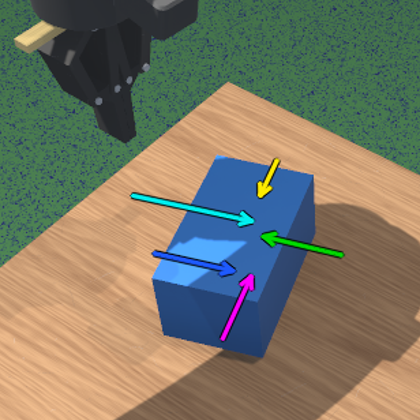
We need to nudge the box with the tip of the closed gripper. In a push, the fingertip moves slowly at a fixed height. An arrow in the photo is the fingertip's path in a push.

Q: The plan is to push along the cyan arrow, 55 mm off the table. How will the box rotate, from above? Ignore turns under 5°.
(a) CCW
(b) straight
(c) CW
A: c
